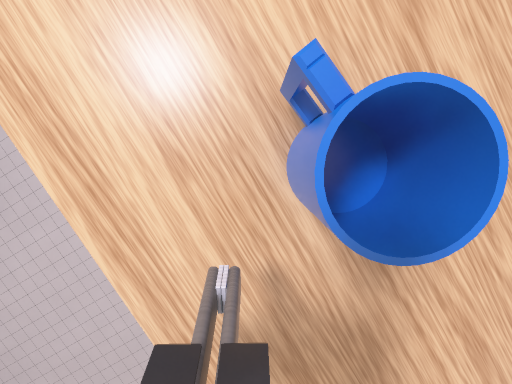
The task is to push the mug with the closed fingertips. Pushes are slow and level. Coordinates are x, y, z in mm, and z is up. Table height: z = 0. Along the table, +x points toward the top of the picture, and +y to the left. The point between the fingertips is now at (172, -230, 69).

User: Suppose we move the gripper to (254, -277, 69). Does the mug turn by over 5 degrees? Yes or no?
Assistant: Yes
